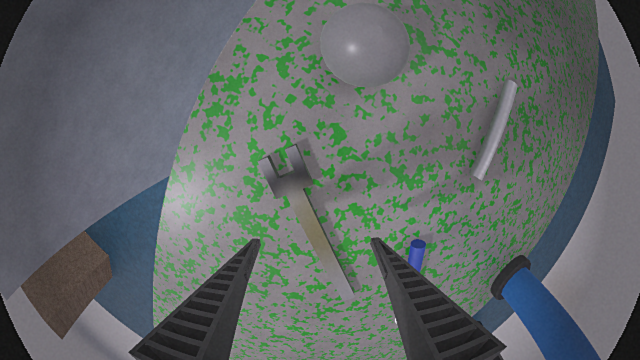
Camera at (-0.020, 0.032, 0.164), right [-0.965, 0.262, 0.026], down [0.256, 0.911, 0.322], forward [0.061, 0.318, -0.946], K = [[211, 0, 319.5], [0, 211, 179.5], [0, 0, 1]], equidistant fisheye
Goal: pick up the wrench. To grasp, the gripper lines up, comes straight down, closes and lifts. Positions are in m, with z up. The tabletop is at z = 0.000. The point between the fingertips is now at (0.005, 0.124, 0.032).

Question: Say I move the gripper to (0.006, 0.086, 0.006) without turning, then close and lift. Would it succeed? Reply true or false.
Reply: true

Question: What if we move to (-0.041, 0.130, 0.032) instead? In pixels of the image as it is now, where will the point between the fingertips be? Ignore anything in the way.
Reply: (375, 233)

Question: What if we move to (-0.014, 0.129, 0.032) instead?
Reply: (341, 241)
